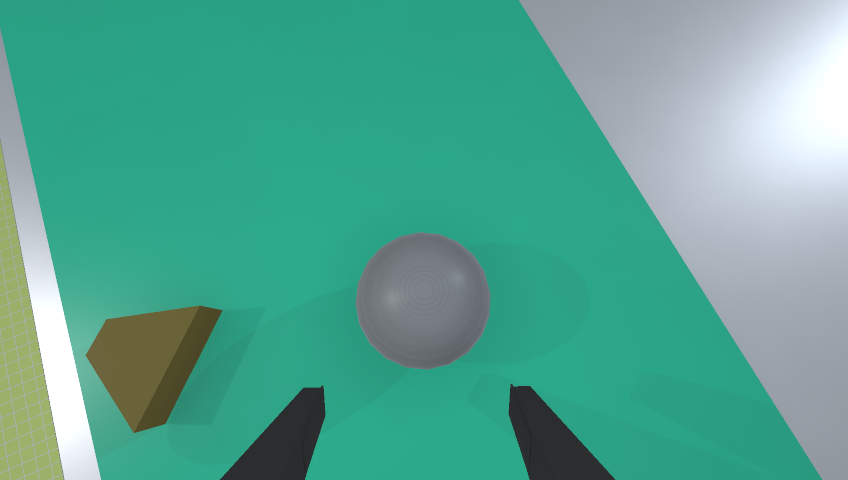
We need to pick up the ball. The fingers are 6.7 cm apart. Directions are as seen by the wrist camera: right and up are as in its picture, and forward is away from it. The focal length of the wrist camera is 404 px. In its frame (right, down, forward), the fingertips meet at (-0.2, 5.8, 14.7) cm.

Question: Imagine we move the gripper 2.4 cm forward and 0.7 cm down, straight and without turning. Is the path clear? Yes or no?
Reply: Yes
